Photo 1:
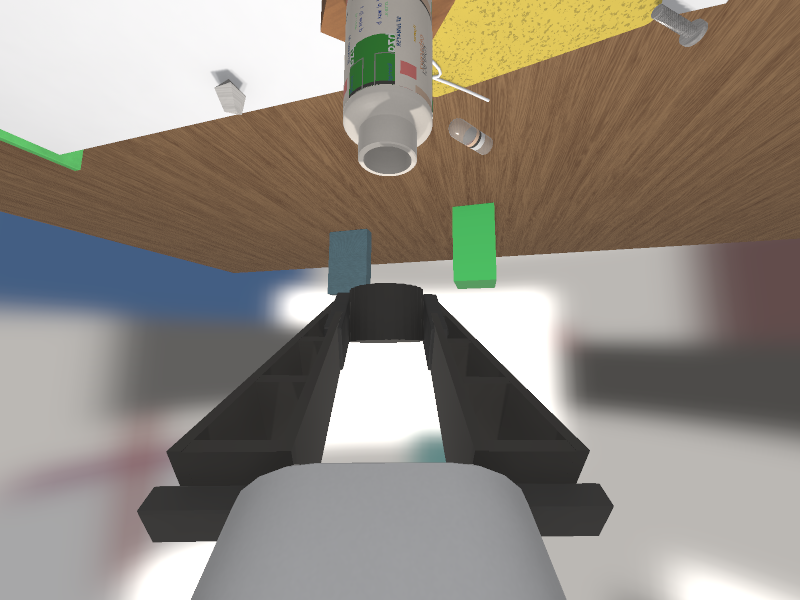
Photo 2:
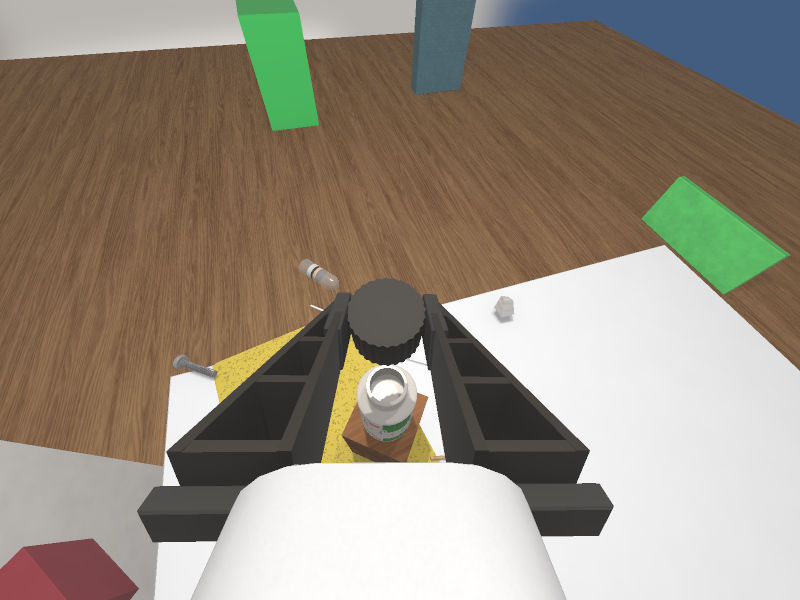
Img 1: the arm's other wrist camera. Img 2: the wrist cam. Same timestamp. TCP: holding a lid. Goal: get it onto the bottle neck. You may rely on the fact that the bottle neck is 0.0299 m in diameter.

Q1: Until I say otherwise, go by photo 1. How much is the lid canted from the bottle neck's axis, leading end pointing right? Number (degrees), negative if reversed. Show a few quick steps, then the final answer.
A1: Leading end at (386, 291)
20 mm back along its center line: (386, 331)
If it were straight, that would be at (386, 331)
The difference has a component of 0.7 px right
At about 2.04 px/mm, that's 0.7 / 2.04 = 0.3 mm
Its rear end leans asin(0.3 / 20) = 1° that way, so its leading end points left
=> -1
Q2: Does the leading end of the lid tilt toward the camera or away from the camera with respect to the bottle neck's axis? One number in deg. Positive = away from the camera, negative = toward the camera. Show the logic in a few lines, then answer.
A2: If it were straight, the lid would be seen about 81° from end-on
It's seen about 78° from end-on
Its rear end leans 81 - 78 = 3° toward the camera, so its leading end points away from the camera
=> +3
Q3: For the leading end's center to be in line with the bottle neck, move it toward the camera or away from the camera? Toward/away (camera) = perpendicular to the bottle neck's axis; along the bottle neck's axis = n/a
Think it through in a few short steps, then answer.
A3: Photo 1: leading end at (386, 291), bottle neck at (387, 161)
Photo 2: leading end at (387, 332), bottle neck at (387, 384)
Let g be the gap along the axis, d the offset away from photo 1's camera, and s the offset to the right in photo 1
s ≈ 0.4 mm
In photo 1 it looks 59.3 mm out along the axis: 0.85 g + 0.52 d = 59.3
In photo 2 it looks 26.6 mm out along the axis: 0.31 g + 0.95 d + 0.01 s = 26.6
Solving: g = 65.8 mm, d = 6.5 mm
=> toward
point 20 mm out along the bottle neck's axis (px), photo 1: (387, 198)
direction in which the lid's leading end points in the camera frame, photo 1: [-0.01, -0.98, 0.18]
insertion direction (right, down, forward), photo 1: [0.01, -0.99, 0.13]
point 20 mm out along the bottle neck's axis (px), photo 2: (387, 374)
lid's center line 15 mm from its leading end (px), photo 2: (386, 320)
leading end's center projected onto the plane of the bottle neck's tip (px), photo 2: (386, 375)
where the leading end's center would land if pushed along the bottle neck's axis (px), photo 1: (388, 168)
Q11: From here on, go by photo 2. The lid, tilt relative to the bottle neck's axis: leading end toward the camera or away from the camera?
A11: away
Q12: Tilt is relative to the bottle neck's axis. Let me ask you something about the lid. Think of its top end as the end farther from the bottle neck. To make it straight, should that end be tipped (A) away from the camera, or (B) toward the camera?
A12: A
